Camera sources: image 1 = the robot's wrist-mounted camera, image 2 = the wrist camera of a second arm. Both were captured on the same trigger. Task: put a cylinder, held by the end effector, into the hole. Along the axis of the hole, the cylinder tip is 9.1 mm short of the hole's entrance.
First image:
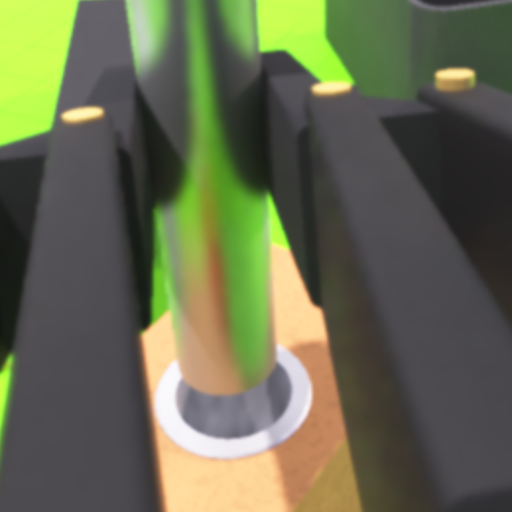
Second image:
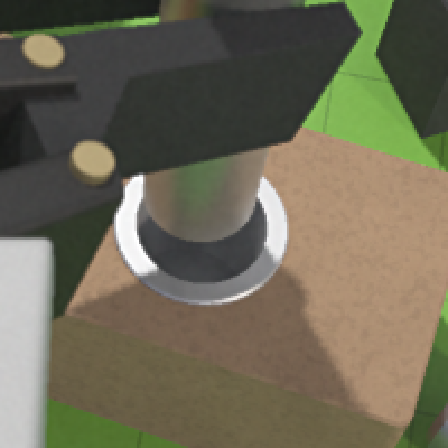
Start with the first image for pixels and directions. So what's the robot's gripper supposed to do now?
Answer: It's lined up and straight, so push it straight in.
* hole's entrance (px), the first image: (233, 391)
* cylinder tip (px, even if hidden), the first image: (227, 362)
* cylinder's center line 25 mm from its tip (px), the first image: (217, 260)
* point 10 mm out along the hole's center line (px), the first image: (229, 354)
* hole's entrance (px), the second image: (201, 224)
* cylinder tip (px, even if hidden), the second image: (198, 197)
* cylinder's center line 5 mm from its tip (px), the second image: (201, 181)
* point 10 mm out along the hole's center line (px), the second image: (206, 195)
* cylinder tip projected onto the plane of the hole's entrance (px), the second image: (193, 223)
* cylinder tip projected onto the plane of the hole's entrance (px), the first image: (231, 396)
